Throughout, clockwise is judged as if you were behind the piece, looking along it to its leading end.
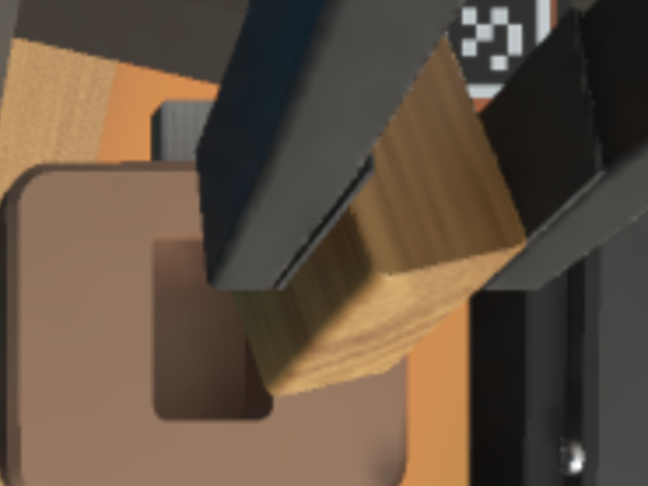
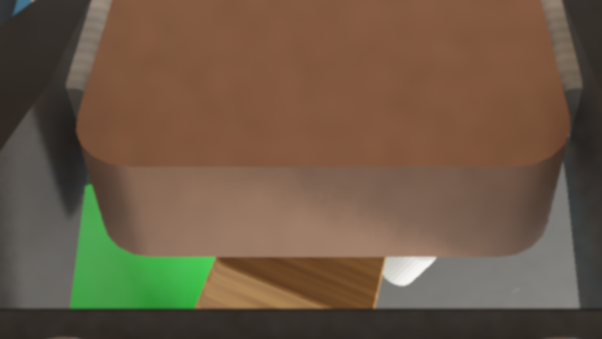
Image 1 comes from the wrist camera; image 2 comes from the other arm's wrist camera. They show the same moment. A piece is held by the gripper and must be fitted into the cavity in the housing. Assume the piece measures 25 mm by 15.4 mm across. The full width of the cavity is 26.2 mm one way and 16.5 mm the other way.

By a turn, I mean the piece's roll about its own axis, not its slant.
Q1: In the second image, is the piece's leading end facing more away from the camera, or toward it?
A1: toward

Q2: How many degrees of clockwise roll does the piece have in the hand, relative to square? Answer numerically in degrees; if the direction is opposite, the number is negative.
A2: -13
